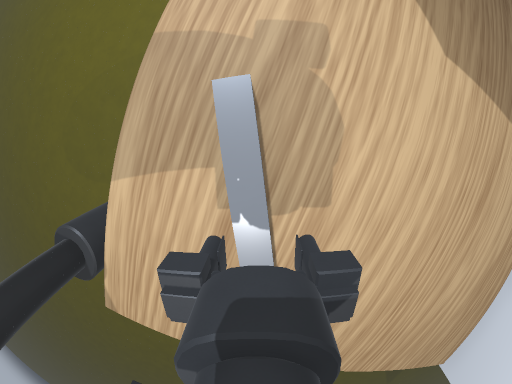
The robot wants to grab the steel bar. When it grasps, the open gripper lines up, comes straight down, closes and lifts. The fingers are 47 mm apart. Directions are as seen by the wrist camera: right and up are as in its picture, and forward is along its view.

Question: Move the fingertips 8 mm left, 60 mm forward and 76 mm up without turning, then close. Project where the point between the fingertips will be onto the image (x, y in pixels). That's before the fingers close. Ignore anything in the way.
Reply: (250, 153)

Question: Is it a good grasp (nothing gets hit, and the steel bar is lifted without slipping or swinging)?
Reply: No
